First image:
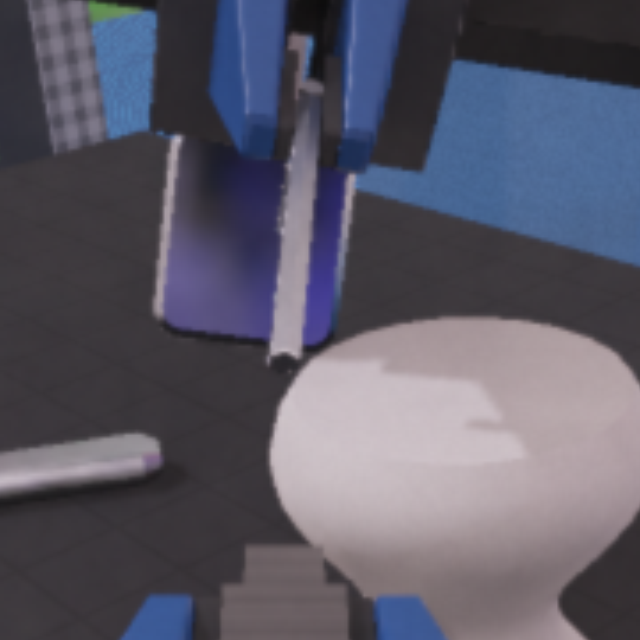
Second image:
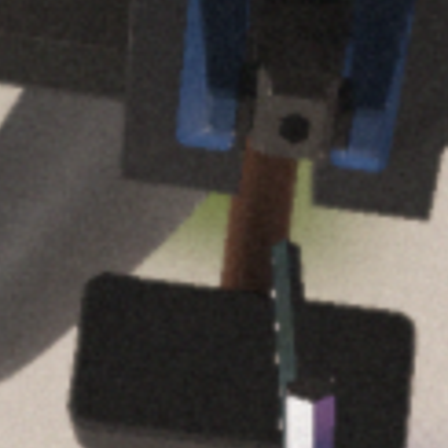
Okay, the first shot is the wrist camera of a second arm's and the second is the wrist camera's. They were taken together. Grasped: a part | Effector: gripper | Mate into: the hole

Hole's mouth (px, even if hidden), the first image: x=284, y=578
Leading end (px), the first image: x=284, y=362
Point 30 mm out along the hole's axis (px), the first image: x=284, y=382
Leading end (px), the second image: x=286, y=252
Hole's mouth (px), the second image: x=294, y=128
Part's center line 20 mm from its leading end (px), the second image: x=294, y=366
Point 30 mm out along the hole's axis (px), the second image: x=294, y=218
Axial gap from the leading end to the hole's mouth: 24.6 mm
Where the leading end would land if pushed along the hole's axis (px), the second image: x=287, y=175
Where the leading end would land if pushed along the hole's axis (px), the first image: x=284, y=525
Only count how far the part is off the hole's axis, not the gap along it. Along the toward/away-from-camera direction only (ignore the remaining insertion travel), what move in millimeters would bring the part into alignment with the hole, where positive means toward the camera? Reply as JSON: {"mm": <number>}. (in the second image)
{"mm": 5.3}
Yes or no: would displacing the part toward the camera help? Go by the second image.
Yes
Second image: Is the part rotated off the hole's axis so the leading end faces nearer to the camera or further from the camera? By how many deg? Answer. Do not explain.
8° nearer
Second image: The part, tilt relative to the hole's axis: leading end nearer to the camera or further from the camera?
Nearer
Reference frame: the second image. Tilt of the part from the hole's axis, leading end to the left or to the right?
Left
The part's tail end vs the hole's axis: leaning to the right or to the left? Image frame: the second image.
Right
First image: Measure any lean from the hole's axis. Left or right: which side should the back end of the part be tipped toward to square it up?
Left
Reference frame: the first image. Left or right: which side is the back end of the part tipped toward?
Right
